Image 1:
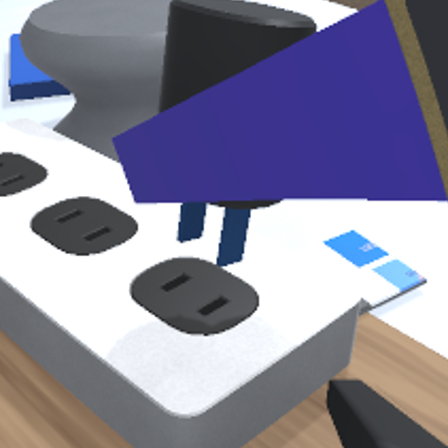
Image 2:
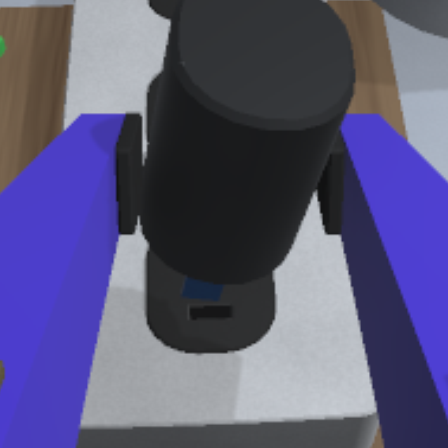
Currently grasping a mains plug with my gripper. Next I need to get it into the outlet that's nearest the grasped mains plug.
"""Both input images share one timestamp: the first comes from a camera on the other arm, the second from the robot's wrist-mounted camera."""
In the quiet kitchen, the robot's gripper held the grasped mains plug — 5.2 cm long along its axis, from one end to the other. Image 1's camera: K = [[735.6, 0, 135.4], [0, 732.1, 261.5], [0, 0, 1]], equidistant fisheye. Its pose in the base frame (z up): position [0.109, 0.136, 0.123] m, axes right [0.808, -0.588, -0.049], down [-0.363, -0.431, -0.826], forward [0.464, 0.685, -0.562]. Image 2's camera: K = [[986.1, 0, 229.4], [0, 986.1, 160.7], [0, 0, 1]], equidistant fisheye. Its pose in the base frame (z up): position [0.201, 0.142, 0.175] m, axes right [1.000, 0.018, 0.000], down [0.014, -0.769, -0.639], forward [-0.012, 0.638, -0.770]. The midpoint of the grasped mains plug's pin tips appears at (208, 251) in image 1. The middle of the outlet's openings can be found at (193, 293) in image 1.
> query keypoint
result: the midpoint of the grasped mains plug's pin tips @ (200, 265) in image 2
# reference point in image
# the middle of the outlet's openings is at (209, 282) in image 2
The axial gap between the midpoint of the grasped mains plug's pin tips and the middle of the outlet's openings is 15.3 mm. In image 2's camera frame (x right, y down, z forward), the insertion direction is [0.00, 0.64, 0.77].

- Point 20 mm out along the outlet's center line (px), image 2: (207, 218)
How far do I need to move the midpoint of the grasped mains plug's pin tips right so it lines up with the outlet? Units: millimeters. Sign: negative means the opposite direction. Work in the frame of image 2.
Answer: 1.4
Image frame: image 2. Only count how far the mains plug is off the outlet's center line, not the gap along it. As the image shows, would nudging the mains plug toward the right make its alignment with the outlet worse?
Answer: No
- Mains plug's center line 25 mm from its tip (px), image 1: (225, 141)
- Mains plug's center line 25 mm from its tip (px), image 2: (227, 172)
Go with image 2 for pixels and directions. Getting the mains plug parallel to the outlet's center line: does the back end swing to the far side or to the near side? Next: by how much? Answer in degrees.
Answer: 0 degrees
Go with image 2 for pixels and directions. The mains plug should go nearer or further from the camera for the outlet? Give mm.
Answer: Further, 6.3 mm.
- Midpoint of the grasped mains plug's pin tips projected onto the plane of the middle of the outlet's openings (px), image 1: (208, 308)
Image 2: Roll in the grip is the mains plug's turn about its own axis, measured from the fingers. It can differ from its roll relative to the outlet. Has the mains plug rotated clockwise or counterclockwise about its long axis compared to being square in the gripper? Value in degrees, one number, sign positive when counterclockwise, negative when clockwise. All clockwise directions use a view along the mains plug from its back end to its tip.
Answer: 0
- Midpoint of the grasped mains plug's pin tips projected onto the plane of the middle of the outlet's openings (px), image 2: (202, 311)
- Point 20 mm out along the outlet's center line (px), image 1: (193, 219)
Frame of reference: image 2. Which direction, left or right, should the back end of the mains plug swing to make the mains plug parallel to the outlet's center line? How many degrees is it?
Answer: 11 degrees left
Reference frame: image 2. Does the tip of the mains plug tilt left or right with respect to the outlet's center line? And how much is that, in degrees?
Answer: 11 degrees left
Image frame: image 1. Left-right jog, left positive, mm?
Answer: 3.4 mm
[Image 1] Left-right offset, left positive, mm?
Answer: -3.4 mm
